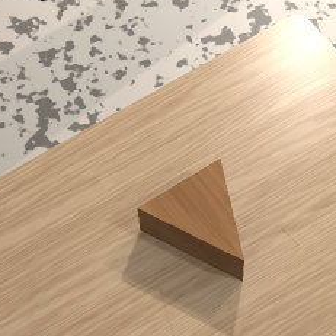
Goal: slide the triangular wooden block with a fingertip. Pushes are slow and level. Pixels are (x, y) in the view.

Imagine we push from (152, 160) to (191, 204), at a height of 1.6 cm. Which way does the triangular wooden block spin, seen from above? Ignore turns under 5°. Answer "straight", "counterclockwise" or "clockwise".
straight
